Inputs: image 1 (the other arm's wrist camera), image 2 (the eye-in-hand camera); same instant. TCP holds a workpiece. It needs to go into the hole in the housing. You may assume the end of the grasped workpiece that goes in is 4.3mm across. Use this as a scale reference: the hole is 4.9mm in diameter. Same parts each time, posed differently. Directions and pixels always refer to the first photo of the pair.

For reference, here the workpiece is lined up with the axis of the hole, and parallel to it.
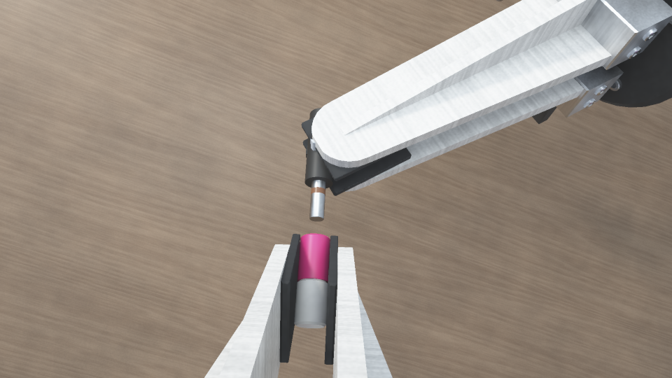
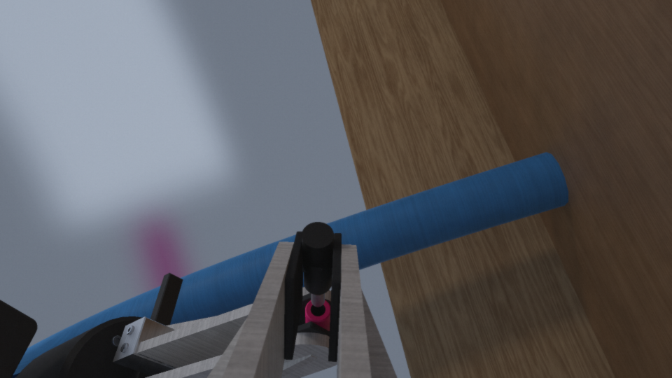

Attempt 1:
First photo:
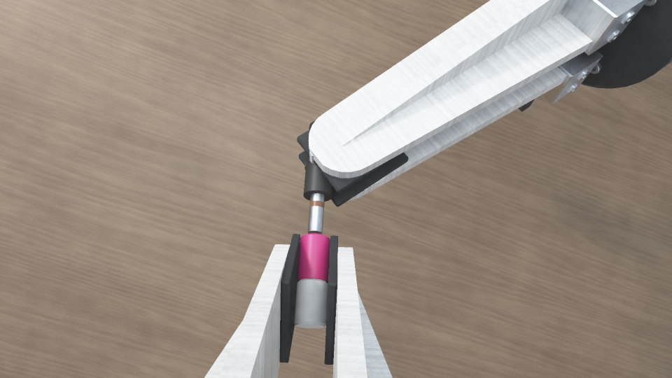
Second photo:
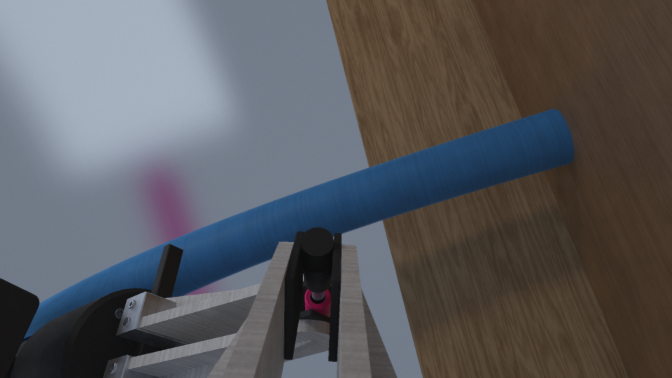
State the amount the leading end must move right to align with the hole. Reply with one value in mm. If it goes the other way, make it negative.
0.2
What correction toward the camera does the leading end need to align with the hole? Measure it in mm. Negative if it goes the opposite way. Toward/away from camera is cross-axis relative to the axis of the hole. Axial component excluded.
0.1
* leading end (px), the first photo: [314, 233]
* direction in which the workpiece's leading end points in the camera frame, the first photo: [-0.05, 0.90, -0.42]

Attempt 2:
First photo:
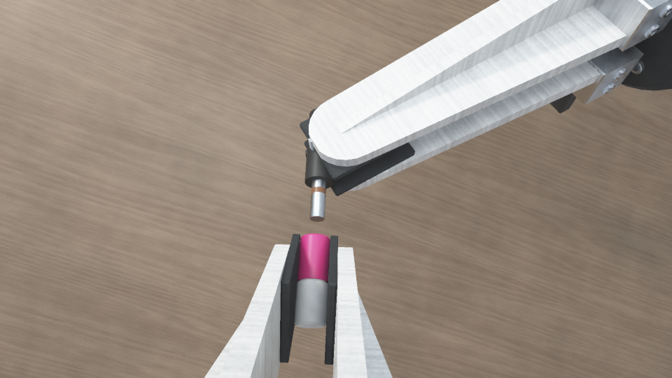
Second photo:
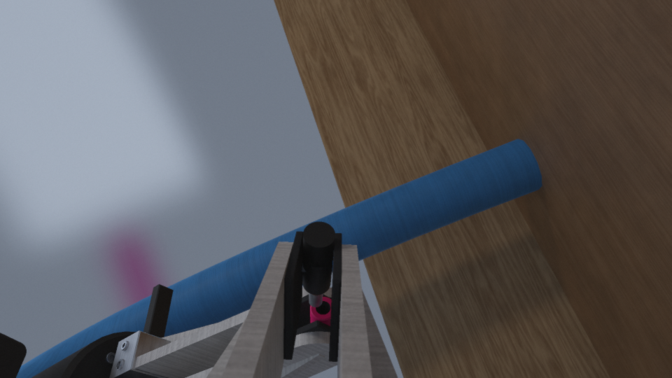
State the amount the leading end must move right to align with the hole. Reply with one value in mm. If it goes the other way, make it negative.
-0.1
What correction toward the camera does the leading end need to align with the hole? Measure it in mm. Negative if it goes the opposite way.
-2.4
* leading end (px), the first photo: [317, 219]
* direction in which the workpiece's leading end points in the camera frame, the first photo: [-0.03, 0.89, -0.45]

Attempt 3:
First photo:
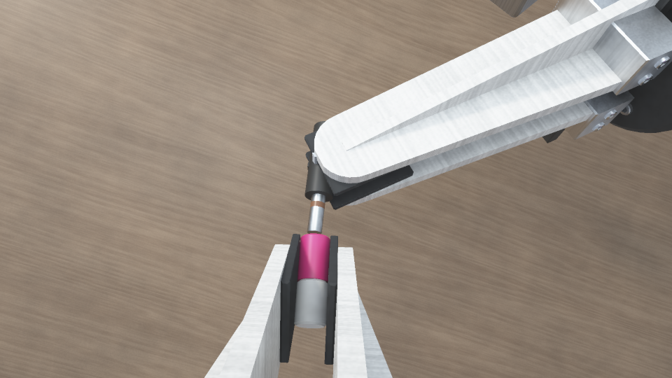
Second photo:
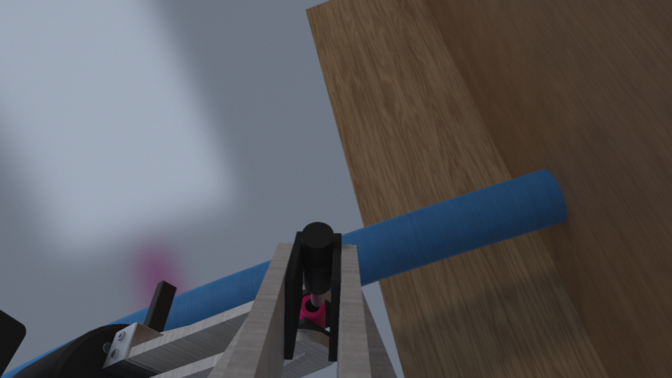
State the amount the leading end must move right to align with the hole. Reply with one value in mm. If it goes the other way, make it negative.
0.4
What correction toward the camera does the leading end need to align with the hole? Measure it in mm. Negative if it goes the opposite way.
1.8
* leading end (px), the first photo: [314, 232]
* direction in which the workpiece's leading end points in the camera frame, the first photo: [-0.09, 0.90, -0.42]

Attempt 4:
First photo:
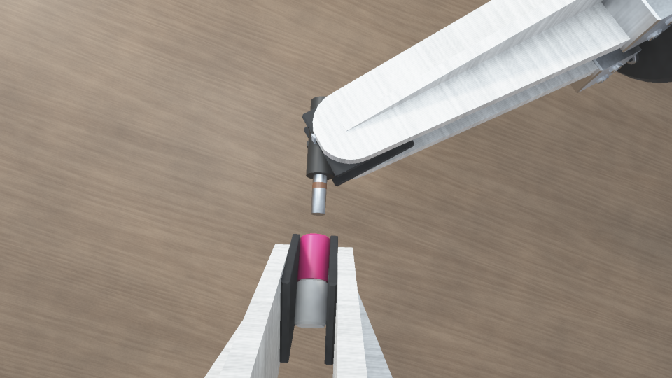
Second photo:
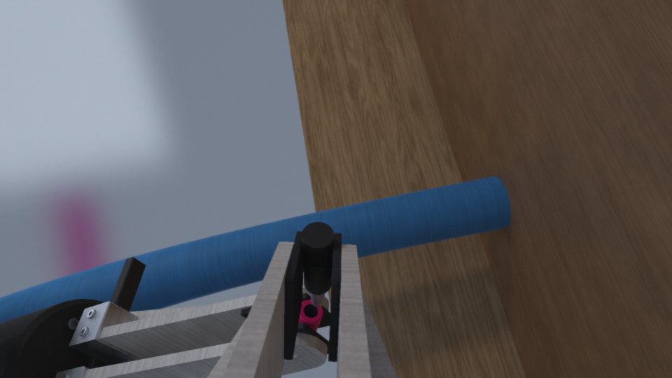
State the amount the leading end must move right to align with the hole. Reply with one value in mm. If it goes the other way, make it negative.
-0.3
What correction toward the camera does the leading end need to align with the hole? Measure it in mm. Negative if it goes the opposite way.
1.0
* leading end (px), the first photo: [317, 214]
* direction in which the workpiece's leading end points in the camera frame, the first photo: [-0.05, 0.97, -0.25]

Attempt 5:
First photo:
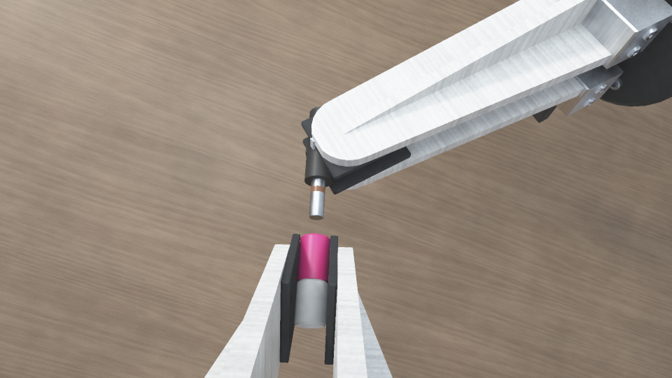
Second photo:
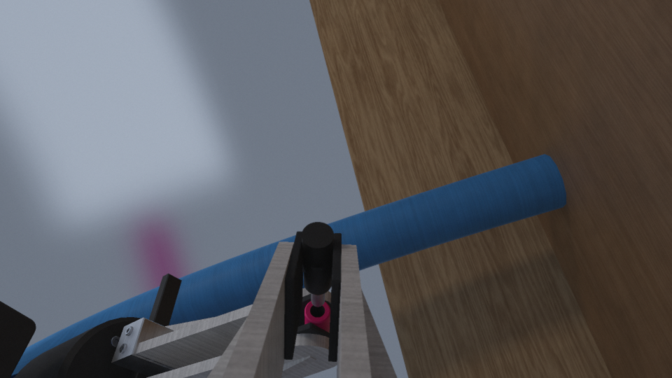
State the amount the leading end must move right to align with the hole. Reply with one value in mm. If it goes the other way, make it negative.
0.1
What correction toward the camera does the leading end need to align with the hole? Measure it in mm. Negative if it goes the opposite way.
0.1
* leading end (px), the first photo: [316, 217]
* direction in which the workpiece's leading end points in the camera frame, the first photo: [-0.04, 0.91, -0.42]
